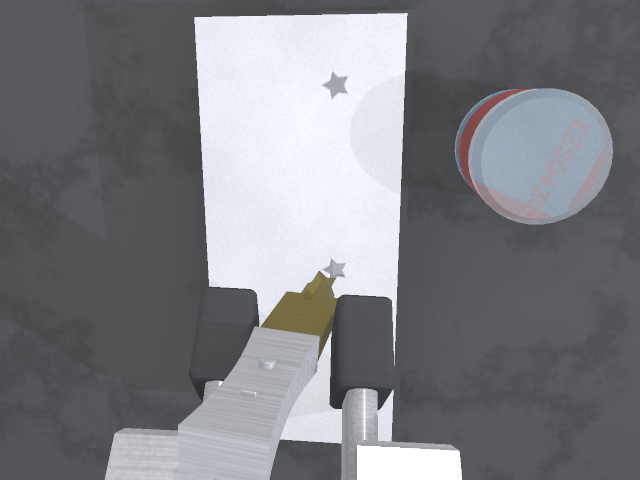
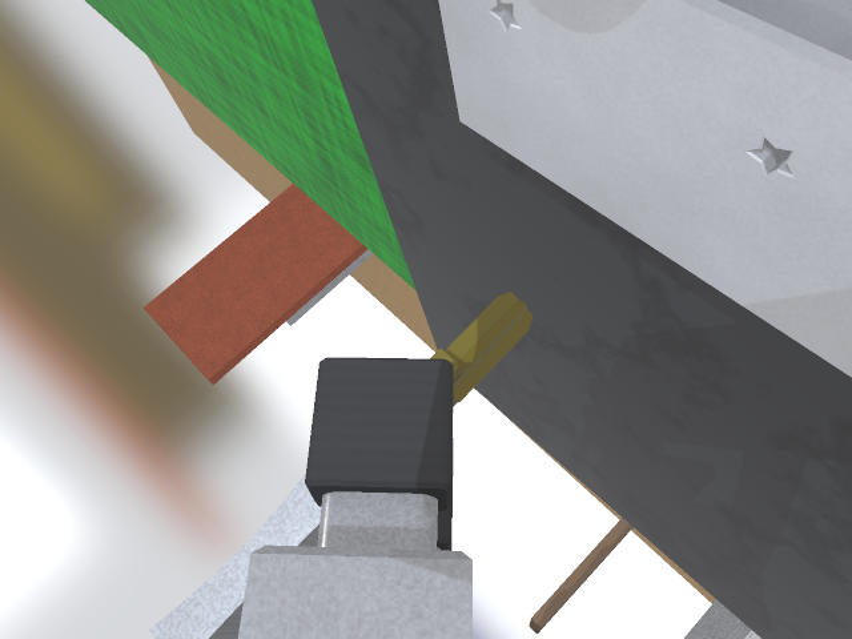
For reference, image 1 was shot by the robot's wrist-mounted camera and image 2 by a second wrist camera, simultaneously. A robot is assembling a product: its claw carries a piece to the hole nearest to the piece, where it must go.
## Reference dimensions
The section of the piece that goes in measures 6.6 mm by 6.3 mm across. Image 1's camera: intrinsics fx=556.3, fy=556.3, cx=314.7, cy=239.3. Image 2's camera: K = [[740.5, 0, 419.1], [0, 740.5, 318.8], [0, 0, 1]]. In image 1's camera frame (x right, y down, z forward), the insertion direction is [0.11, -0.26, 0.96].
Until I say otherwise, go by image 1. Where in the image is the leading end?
(324, 282)

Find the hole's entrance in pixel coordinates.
(334, 270)

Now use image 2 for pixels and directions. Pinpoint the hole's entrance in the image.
(771, 158)

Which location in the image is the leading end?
(520, 303)

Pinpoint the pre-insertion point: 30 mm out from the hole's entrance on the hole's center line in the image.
(638, 293)

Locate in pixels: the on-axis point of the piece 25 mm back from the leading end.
(394, 433)

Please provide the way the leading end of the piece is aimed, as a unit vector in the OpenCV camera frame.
[0.70, -0.70, 0.14]

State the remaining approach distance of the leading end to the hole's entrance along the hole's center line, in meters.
0.042 m

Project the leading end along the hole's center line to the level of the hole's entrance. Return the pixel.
(709, 120)

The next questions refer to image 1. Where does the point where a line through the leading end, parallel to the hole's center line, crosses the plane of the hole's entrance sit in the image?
(337, 235)

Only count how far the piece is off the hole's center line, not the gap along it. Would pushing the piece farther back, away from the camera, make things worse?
No

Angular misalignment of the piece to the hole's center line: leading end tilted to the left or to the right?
right

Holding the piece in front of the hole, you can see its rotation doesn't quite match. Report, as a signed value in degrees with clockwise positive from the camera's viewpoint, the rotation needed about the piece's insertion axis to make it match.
-4 degrees

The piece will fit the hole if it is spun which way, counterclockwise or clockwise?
counterclockwise

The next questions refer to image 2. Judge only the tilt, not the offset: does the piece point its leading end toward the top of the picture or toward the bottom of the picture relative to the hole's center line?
up
